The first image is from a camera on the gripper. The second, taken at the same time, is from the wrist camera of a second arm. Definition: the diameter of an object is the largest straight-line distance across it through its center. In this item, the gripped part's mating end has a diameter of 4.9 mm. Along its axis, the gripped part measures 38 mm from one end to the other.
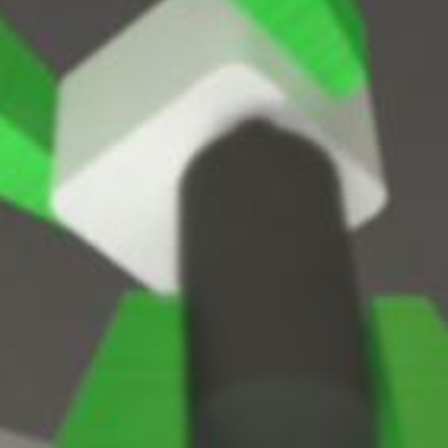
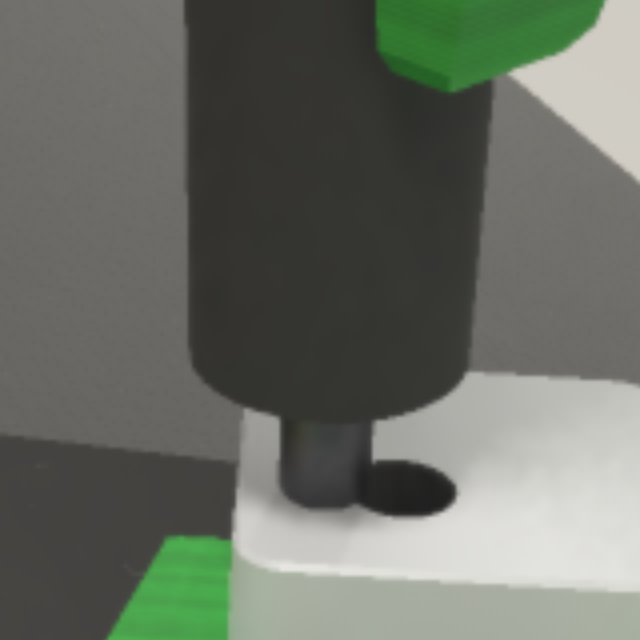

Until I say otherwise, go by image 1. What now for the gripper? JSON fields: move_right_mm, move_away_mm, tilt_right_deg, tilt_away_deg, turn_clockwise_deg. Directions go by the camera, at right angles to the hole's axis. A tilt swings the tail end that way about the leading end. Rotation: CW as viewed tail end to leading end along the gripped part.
{"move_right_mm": -2.7, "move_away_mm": 3.2, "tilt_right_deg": 0, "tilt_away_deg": 3, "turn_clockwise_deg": 0}
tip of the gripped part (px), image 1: [254, 137]
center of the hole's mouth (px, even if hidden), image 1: [226, 164]
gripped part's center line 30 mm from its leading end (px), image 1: [273, 372]
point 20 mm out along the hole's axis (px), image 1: [234, 320]
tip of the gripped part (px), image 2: [324, 486]
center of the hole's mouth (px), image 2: [400, 488]
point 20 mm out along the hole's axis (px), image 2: [438, 129]
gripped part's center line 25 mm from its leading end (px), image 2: [342, 24]
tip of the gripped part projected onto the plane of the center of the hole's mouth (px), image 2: [323, 491]
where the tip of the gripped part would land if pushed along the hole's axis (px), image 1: [254, 134]

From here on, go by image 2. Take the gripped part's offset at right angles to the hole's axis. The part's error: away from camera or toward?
Toward the camera.

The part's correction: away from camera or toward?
Away from the camera.
